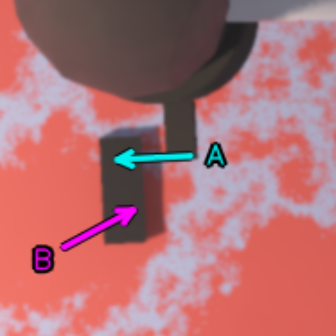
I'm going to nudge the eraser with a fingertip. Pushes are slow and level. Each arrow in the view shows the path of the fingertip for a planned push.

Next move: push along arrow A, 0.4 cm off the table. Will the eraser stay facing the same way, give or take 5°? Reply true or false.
false

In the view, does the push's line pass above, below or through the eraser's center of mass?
Above it

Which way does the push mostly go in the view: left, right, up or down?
left
